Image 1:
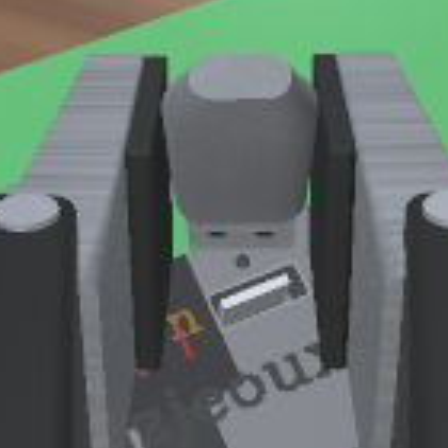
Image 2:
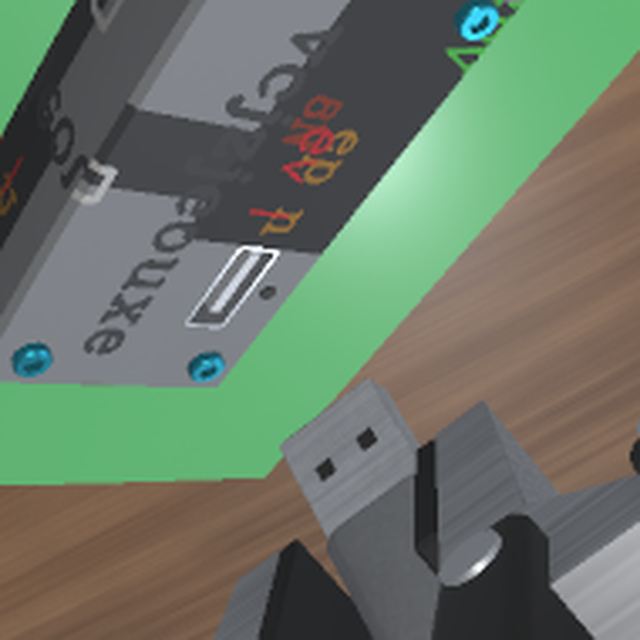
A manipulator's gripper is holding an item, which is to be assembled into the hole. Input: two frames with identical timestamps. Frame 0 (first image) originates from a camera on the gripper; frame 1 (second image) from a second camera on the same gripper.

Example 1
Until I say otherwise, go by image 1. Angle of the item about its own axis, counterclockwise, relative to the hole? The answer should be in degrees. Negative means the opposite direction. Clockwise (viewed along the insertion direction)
-24

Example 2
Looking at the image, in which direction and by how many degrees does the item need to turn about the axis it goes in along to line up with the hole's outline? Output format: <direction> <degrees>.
counterclockwise 24
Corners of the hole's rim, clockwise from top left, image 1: (208, 297), (293, 262), (308, 293), (222, 328)
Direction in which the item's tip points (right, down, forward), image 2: [-0.45, -0.74, 0.51]
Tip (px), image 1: (240, 232)
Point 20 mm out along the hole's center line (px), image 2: (302, 434)
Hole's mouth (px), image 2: (231, 288)
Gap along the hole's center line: 19 mm
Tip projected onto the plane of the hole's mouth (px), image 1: (235, 282)
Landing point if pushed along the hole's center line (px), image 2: (261, 277)
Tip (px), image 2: (331, 416)

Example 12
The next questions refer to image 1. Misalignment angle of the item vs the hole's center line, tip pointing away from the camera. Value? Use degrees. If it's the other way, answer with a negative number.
+1
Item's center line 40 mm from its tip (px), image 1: (240, 78)

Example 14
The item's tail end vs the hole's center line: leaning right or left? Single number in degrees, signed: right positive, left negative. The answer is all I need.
-2
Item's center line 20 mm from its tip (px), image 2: (422, 575)
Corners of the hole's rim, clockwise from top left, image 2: (241, 248), (276, 252), (221, 325), (187, 323)
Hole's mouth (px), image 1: (258, 295)

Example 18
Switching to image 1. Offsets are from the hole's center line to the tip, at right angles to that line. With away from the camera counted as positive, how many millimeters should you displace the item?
-1 mm

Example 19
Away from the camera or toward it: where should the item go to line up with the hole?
Toward it
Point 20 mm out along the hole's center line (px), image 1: (267, 245)

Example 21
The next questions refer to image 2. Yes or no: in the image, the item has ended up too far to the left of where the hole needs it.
No
